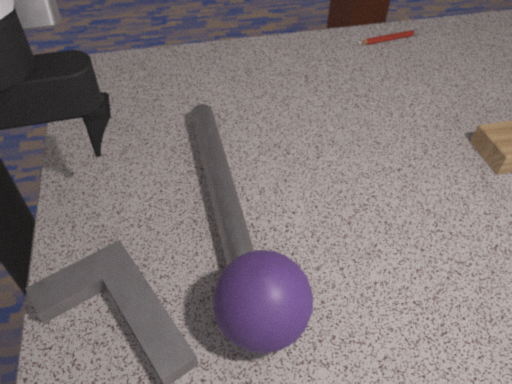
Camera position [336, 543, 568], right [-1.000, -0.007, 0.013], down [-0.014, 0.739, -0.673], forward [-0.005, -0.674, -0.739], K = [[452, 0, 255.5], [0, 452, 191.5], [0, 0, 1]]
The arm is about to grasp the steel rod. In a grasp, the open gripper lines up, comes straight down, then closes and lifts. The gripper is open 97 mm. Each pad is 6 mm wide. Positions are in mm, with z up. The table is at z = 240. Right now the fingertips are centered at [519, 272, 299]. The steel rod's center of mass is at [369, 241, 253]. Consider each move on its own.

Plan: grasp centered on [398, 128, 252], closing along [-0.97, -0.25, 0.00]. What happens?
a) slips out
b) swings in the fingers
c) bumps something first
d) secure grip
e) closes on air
e

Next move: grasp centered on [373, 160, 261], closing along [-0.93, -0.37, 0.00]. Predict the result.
A finger catches its edge, and pushes it aside.

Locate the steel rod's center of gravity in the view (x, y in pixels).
[219, 179]
